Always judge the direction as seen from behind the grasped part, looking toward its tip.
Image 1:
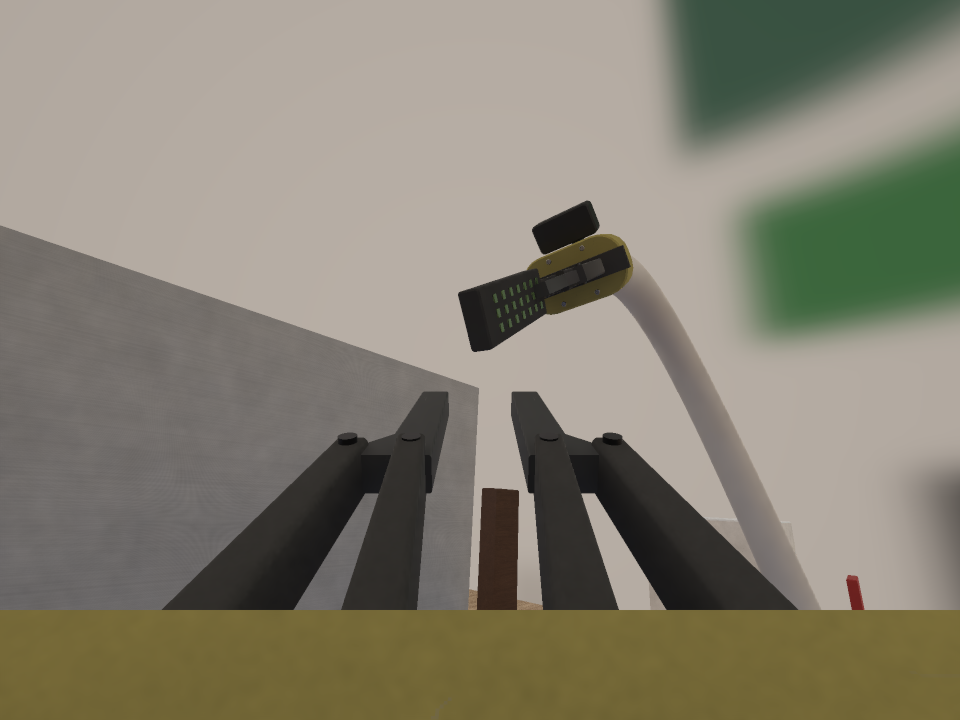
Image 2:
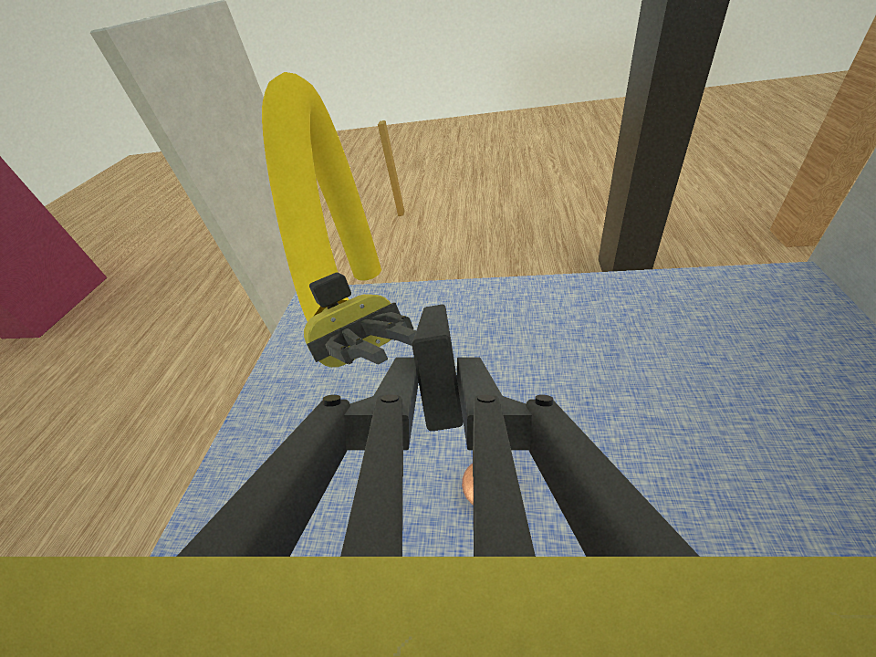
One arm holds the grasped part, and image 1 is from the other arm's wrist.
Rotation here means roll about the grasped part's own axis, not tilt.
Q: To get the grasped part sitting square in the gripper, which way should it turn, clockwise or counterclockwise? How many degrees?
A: 9 degrees clockwise
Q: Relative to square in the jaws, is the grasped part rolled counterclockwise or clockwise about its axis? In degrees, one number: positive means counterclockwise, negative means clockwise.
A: 9
